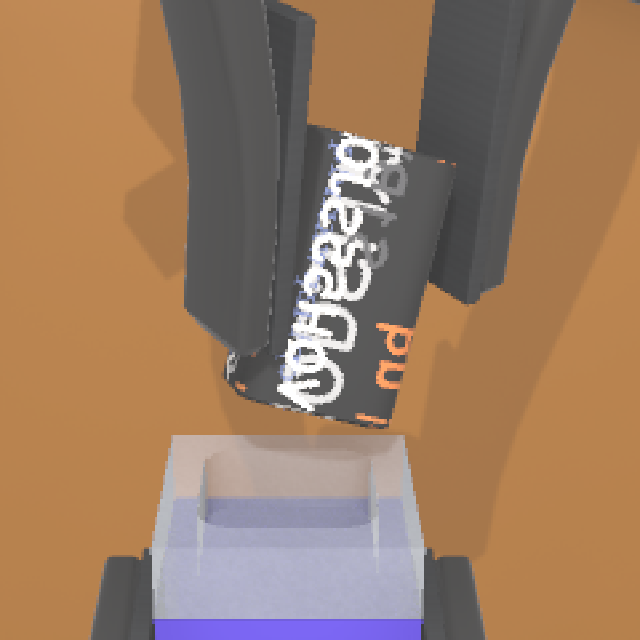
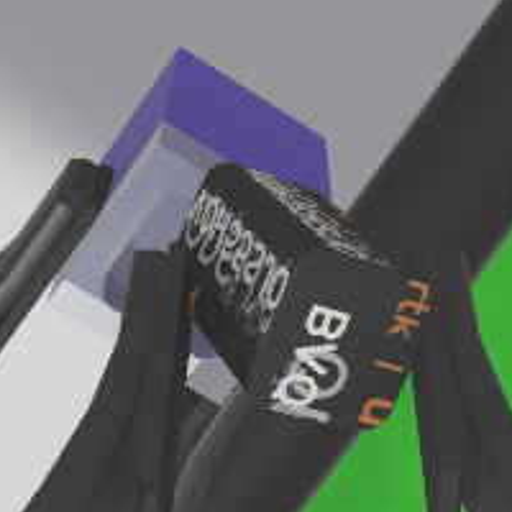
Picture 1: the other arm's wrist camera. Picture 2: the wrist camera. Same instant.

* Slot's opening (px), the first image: (288, 486)
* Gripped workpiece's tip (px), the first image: (302, 403)
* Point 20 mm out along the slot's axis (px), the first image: (288, 326)
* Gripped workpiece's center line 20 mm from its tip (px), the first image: (342, 246)
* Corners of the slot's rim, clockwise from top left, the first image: (205, 449), (370, 449), (381, 527), (194, 527)
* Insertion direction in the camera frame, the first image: [0.00, 0.94, 0.34]
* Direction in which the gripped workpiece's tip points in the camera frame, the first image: [-0.25, 0.97, 0.07]
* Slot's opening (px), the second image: (190, 279)
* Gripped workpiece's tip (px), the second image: (247, 241)
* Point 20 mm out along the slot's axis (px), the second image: (181, 355)
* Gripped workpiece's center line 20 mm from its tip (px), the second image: (302, 298)
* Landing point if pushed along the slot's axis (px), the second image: (248, 223)
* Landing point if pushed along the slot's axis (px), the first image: (302, 444)
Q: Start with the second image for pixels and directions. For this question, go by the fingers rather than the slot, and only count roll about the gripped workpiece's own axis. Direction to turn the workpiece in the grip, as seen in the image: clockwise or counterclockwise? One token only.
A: counterclockwise
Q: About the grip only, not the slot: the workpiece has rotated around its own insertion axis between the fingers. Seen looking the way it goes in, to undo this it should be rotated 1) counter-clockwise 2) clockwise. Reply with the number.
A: 1
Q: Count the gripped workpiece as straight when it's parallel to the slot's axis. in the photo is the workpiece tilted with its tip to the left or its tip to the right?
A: left
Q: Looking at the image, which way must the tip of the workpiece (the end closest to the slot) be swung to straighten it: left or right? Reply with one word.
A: right
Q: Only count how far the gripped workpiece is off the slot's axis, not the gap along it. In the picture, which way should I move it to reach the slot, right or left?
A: left
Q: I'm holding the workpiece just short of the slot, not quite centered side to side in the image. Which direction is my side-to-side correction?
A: Leftward.
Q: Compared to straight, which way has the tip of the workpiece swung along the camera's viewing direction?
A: Away from the camera
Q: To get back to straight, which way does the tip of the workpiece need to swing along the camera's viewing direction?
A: Toward the camera
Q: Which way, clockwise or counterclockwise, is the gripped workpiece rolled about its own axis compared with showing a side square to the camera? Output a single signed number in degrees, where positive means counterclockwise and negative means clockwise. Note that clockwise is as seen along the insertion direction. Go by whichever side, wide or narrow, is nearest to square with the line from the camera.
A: 25
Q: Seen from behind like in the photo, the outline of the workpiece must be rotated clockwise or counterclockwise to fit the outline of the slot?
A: clockwise
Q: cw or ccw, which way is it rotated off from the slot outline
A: ccw
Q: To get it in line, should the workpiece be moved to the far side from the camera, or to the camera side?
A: To the far side from the camera, 9.4 mm.
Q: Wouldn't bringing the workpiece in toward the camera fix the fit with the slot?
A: No
